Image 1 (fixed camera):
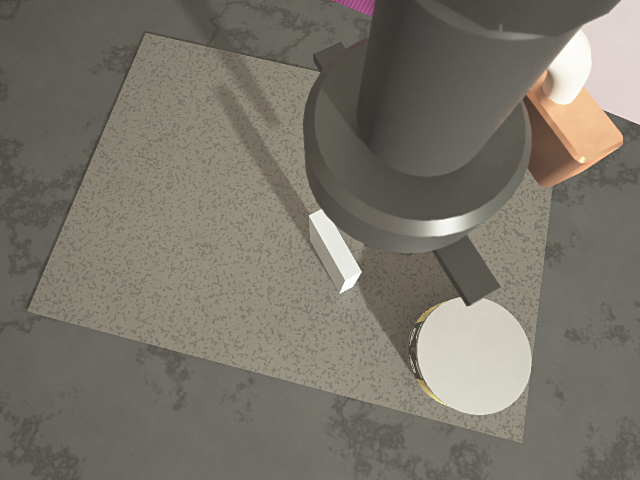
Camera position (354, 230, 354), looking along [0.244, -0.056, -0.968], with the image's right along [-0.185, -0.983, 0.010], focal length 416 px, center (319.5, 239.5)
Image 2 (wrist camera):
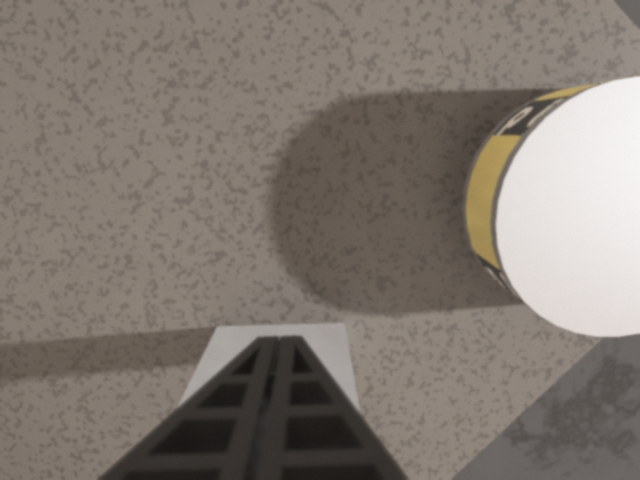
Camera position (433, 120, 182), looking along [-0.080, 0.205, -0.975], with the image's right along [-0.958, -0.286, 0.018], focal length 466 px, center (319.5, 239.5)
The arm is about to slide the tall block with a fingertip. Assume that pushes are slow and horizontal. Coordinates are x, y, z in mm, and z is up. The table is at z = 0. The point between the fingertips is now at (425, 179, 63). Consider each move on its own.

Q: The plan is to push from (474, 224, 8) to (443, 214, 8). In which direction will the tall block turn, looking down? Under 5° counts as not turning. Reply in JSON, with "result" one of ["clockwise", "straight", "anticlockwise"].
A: {"result": "straight"}

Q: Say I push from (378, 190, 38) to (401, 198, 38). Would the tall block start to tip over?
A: No.

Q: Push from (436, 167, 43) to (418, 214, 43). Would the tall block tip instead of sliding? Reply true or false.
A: true

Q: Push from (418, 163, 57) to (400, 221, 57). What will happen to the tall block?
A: It starts to tip over.

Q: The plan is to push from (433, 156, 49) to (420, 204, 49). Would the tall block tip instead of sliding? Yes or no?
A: Yes

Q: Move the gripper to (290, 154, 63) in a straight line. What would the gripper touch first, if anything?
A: Nothing

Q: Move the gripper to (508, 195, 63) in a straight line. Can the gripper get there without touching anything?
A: Yes

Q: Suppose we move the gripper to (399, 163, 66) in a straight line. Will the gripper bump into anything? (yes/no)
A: no
